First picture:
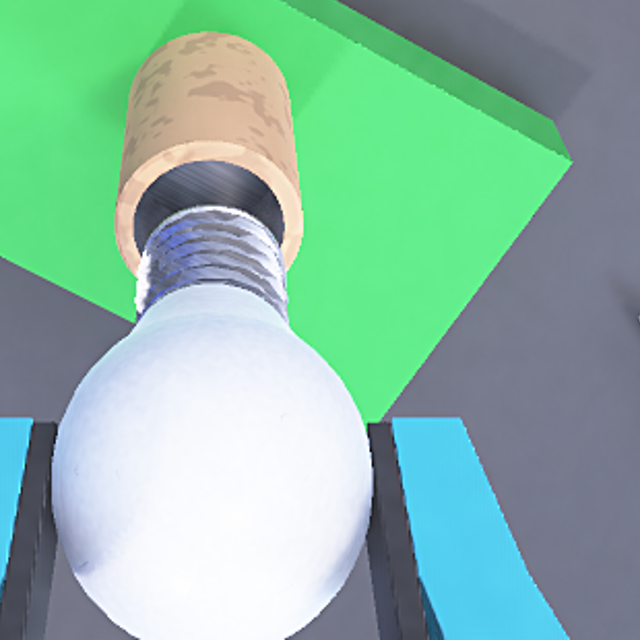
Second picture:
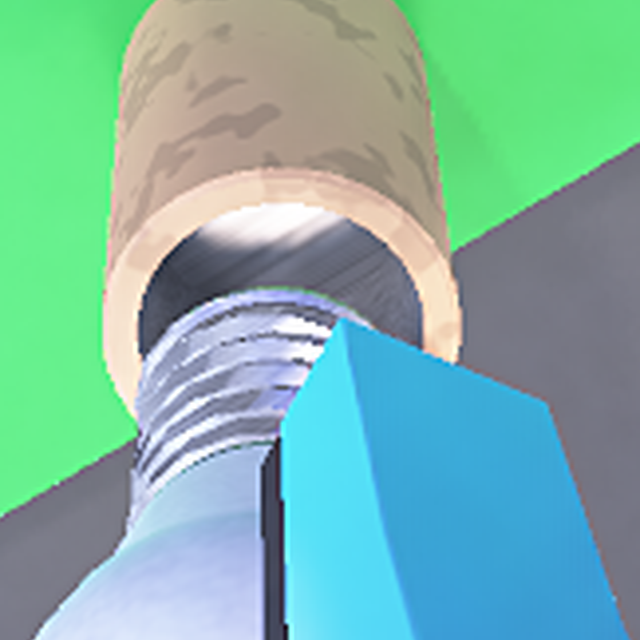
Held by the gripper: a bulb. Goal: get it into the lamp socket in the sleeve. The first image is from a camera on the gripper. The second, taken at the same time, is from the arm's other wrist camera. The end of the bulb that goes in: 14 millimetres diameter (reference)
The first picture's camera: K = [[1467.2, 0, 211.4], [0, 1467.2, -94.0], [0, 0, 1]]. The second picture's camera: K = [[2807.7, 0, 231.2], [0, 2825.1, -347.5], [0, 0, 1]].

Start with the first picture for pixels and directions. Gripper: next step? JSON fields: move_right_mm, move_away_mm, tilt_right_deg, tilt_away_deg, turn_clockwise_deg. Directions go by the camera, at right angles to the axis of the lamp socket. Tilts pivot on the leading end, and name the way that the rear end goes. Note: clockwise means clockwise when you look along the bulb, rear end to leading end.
{"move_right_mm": -0.3, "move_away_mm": -0.4, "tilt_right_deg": 0, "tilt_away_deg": 0, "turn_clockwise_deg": 0}
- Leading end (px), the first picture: [211, 264]
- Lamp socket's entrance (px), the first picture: [208, 227]
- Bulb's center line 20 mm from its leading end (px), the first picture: [211, 398]
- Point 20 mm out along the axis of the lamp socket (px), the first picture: [208, 350]
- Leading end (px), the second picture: [273, 401]
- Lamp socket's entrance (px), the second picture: [281, 332]
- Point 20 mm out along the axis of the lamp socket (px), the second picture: [288, 575]
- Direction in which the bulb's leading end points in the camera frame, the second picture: [0.00, -0.32, 0.95]
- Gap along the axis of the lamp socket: 6.0 mm
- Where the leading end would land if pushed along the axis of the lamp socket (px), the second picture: [271, 334]
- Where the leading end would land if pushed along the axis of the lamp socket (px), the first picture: [211, 231]
